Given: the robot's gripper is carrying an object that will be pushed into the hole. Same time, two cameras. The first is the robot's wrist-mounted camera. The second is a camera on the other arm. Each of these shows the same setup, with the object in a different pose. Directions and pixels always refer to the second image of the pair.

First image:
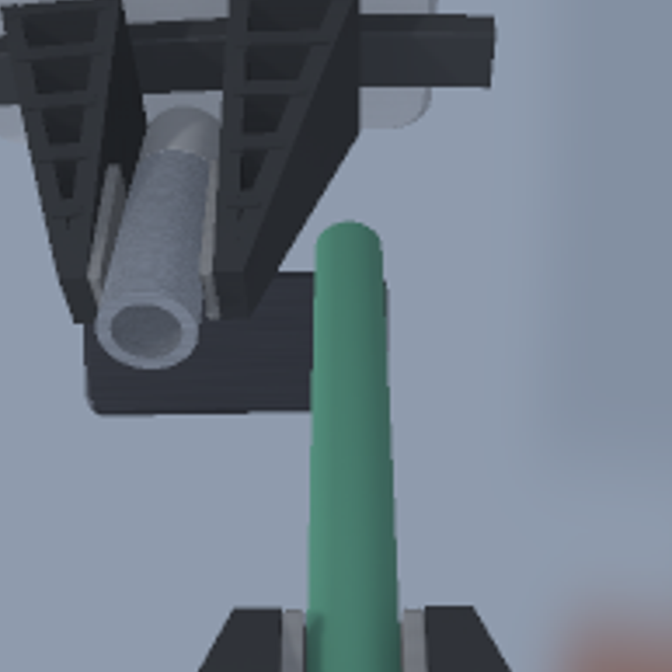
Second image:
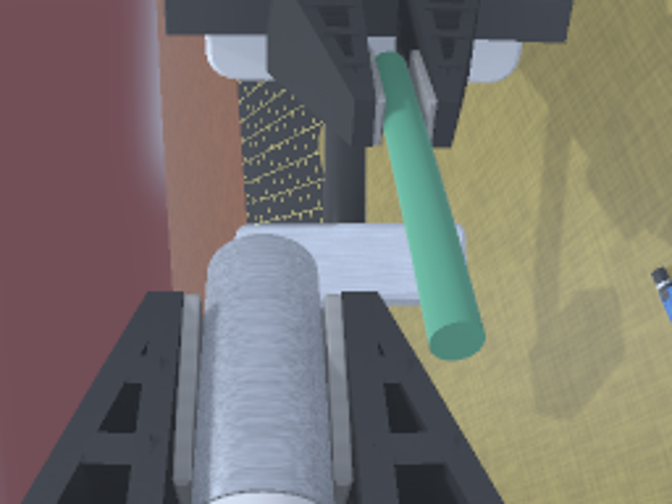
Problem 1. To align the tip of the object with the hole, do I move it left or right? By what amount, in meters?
0.0236 m left
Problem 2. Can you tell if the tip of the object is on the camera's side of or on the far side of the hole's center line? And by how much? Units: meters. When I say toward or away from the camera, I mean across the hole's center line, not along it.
0.0176 m to the far side
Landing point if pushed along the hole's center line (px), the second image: (458, 344)
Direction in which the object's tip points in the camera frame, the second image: [0.00, 0.62, -0.79]

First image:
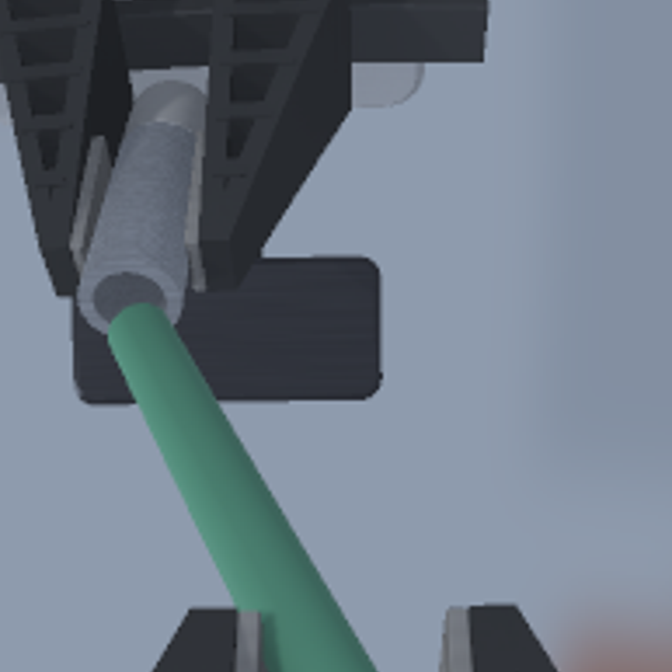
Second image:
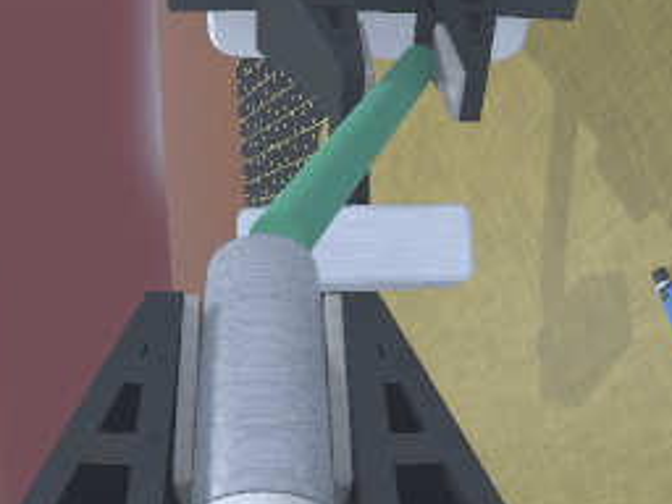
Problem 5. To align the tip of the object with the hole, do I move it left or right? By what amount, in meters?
0.0019 m left
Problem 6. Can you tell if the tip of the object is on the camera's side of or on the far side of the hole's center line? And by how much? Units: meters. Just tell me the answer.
0.0006 m to the camera's side
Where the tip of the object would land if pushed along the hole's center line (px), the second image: (278, 272)
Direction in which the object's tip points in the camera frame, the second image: [-0.40, 0.45, -0.80]

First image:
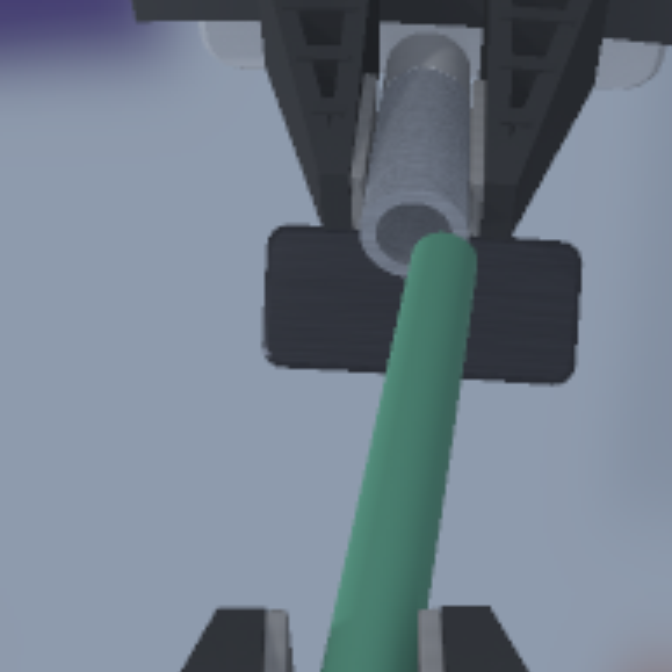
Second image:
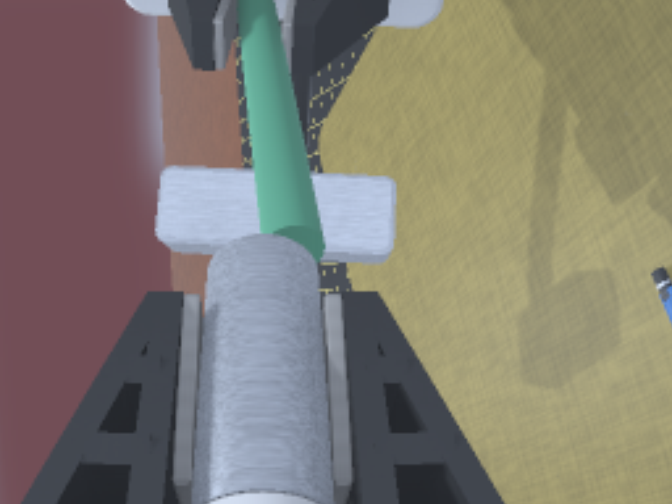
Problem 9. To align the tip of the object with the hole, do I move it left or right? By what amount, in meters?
0.0039 m left
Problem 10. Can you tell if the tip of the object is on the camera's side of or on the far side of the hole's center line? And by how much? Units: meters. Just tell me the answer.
0.0002 m to the far side
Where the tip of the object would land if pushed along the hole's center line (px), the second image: (295, 276)
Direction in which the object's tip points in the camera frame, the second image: [0.07, 0.62, -0.78]

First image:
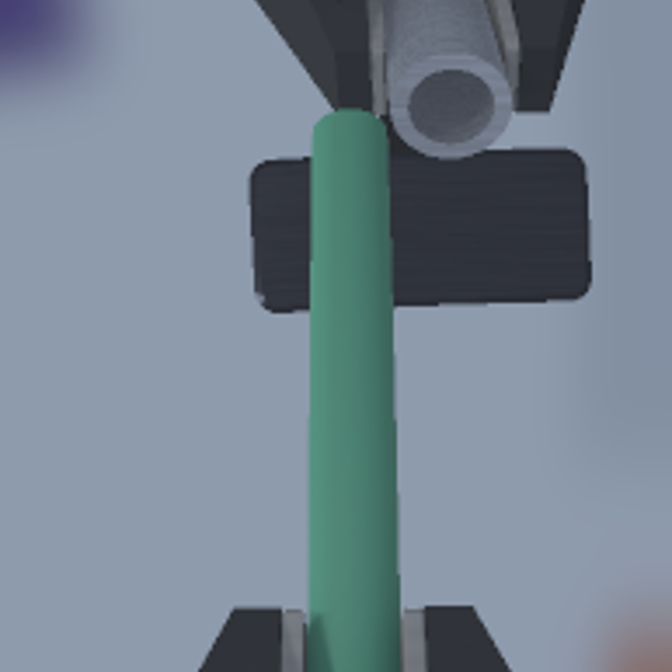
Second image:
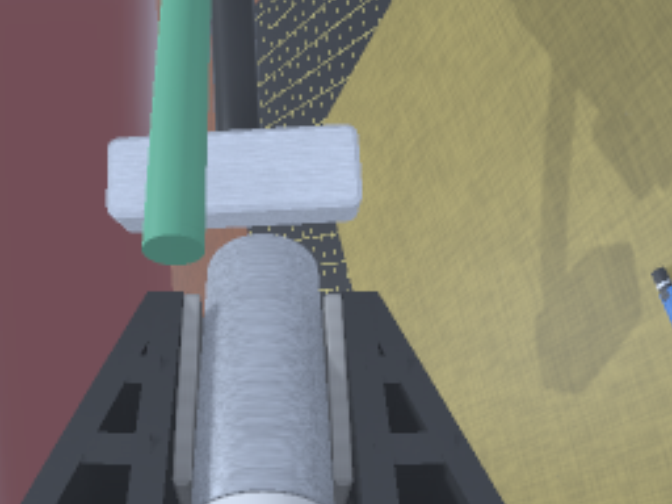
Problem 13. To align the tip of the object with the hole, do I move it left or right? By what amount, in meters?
0.0111 m right
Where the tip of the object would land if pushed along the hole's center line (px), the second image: (170, 273)
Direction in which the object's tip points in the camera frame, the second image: [0.02, 0.85, -0.53]

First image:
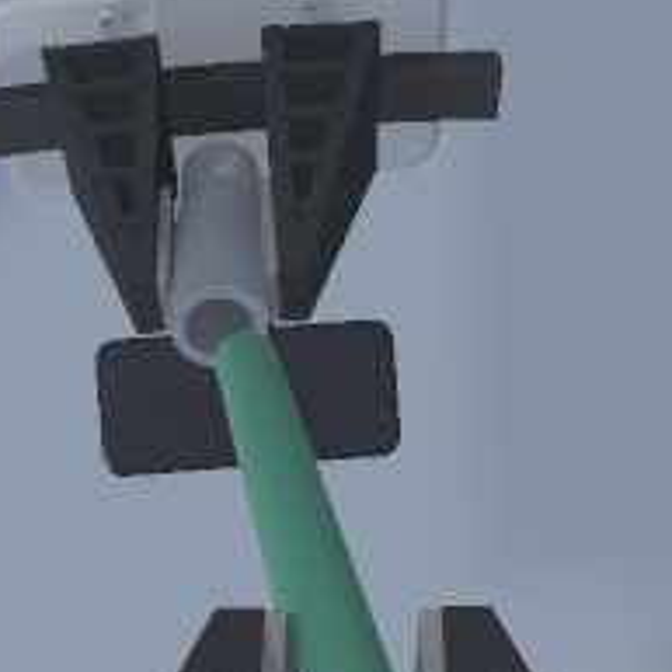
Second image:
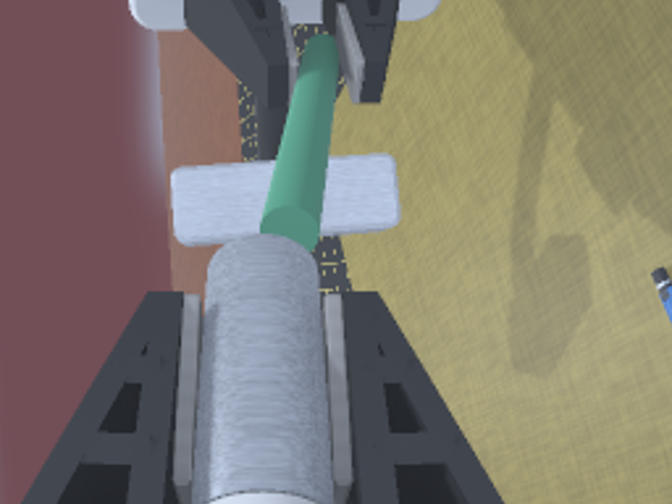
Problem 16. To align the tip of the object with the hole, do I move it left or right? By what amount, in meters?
0.0034 m left
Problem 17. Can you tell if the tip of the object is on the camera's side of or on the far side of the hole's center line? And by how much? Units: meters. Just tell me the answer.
0.0012 m to the far side
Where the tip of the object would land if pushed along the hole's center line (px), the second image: (291, 282)
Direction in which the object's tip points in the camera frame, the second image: [-0.12, 0.49, -0.86]
